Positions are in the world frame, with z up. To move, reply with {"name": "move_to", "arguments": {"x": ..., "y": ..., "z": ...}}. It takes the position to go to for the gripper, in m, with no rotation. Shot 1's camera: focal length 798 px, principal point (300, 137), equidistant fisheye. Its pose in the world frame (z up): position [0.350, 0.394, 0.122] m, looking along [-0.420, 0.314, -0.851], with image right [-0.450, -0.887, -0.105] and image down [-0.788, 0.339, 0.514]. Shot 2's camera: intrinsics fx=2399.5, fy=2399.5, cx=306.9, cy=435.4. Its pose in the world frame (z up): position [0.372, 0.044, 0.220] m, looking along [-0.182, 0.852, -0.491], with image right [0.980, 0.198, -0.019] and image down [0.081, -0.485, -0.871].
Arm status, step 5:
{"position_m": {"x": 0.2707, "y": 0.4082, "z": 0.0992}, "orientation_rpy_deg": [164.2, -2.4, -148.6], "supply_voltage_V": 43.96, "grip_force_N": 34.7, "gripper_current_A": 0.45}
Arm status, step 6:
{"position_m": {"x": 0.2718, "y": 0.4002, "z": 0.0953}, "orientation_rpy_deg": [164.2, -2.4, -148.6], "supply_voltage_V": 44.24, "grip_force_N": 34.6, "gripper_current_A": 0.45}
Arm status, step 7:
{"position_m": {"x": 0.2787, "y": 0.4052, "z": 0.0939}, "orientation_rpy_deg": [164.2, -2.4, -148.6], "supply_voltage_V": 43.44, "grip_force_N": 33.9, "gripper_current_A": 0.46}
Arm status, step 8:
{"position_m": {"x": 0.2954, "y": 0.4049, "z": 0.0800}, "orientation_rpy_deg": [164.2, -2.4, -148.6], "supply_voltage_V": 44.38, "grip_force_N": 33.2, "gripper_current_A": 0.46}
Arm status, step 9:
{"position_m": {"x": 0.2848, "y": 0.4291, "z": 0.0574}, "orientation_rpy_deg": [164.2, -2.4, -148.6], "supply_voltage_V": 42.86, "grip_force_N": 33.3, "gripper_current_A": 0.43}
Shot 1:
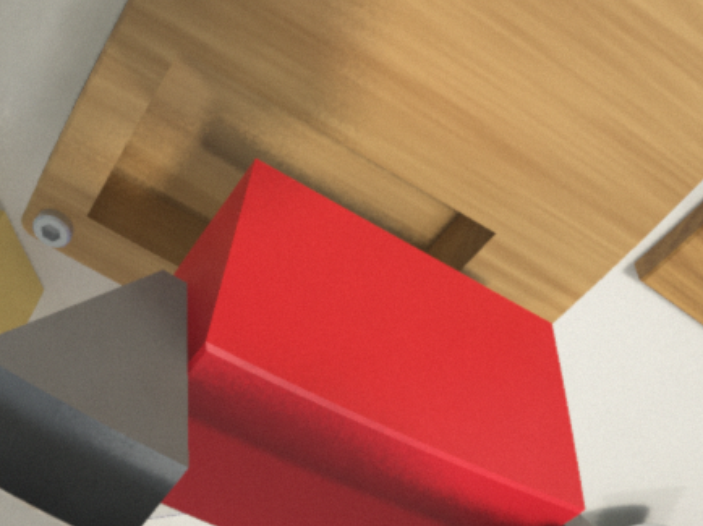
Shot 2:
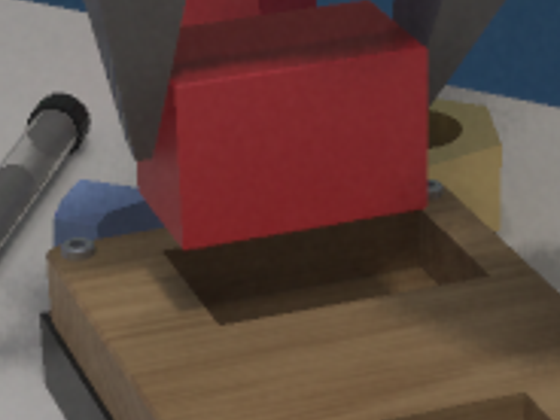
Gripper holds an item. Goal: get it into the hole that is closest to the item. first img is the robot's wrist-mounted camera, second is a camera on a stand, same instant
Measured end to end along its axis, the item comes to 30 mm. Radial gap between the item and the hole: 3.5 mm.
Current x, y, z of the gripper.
{"x": 0.2848, "y": 0.4291, "z": 0.0574}
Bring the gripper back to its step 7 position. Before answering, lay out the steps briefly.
Now at {"x": 0.2848, "y": 0.4291, "z": 0.0574}
Move by {"x": -0.0061, "y": -0.0239, "z": 0.0365}
x: 0.2848 - 0.0061 = 0.2787
y: 0.4291 - 0.0239 = 0.4052
z: 0.0574 + 0.0365 = 0.0939
Final answer: {"name": "move_to", "arguments": {"x": 0.2787, "y": 0.4052, "z": 0.0939}}
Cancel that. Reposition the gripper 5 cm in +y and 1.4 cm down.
{"name": "move_to", "arguments": {"x": 0.2848, "y": 0.4791, "z": 0.0434}}
